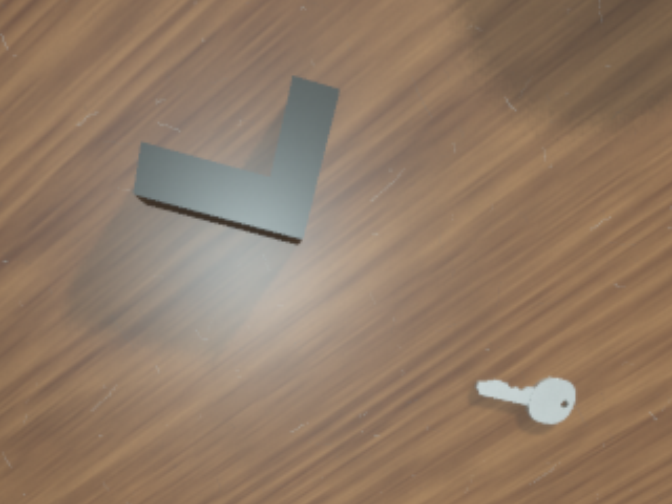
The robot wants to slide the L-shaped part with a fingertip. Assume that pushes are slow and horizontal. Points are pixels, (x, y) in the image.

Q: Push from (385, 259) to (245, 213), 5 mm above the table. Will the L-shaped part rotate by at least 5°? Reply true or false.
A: true
